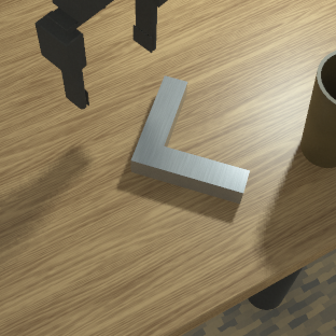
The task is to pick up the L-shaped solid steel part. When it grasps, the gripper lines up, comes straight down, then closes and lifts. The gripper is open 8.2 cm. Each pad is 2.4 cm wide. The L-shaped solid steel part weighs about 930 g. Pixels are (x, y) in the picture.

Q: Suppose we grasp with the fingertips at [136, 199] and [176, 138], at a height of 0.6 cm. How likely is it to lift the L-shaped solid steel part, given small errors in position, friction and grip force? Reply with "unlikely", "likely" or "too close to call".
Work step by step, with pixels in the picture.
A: Way in: a finger hits the L-shaped solid steel part at [168, 123].
Answer: unlikely
